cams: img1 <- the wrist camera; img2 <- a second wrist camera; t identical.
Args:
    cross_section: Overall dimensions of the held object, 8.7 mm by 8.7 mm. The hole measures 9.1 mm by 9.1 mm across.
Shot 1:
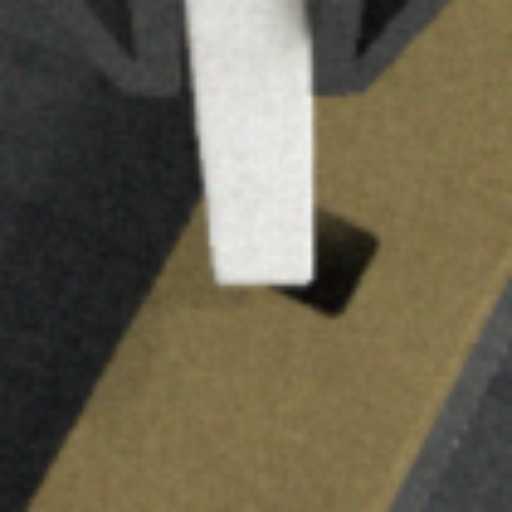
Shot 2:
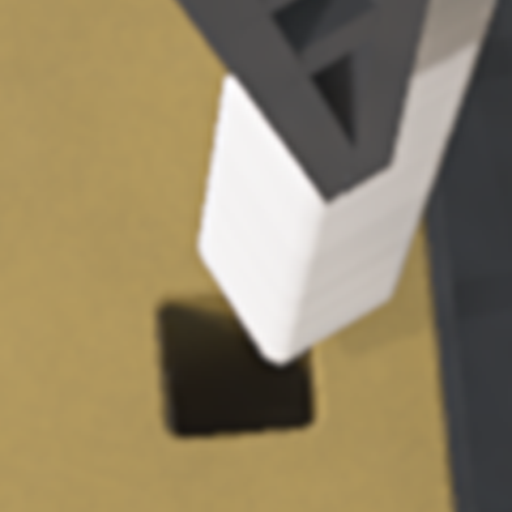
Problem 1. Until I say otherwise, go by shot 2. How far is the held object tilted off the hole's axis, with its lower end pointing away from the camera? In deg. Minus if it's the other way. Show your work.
Lower end at (298, 266)
10 mm back along its center line: (311, 211)
If it were straight, that would be at (295, 200)
The difference has a component of 11.4 px closer to the camera
At about 16.97 px/mm, that's 11.4 / 16.97 = 0.7 mm
Its top leans asin(0.7 / 10) = 4° that way, so its lower end points farther from the camera
Answer: 4
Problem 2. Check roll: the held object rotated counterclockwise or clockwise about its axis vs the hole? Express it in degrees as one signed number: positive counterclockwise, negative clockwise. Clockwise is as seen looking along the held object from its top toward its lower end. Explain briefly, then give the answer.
Across its lower end, its midline runs from (258, 204) to (338, 328)
Matched to the hole, that would run from (291, 194) to (304, 338)
So it's rolled about 28° counterclockwise
Answer: 28
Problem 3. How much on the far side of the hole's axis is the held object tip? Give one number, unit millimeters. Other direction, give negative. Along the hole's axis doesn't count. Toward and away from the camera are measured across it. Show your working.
Shot 2: lower end at (298, 266), hole at (238, 361)
Shot 1: lower end at (263, 238), hole at (314, 256)
Let g be the gap along the axis, d the offset away from shot 2's camera, and s the offset to the right in shot 2
s ≈ 3.9 mm
In shot 2 it looks 5.2 mm out along the axis: 0.34 g + 0.94 d - 0.03 s = 5.2
In shot 1 it looks 1.1 mm out along the axis: 0.33 g - 0.87 d + 0.36 s = 1.1
Solving: g = 7.2 mm, d = 3.1 mm
Answer: 3.1
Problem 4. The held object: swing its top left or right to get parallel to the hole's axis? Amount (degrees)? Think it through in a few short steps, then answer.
Lower end at (298, 266)
10 mm back along its center line: (311, 211)
If it were straight, that would be at (295, 200)
The difference has a component of 15.3 px right
At about 18.05 px/mm, that's 15.3 / 18.05 = 0.8 mm
Its top leans asin(0.8 / 10) = 5° that way, so its lower end points left
Answer: 5 deg left
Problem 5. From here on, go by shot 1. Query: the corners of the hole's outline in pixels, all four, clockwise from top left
(293, 193), (381, 236), (336, 320), (247, 276)
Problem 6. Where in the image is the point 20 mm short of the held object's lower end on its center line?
(256, 131)
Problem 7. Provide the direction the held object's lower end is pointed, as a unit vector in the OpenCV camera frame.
[0.04, 0.31, 0.95]
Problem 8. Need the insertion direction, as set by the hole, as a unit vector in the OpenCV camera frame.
[0.00, 0.21, 0.98]
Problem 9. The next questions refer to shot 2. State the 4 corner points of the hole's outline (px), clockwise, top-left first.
(156, 296), (307, 283), (320, 427), (168, 440)
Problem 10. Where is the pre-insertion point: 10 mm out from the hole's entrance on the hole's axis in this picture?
(233, 302)
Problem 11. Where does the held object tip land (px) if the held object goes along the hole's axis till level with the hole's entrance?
(299, 309)
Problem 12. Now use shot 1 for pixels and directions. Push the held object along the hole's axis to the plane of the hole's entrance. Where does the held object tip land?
(261, 264)
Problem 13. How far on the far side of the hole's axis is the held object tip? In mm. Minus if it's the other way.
-1.2
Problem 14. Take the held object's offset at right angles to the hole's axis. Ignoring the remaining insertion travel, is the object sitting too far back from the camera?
No.
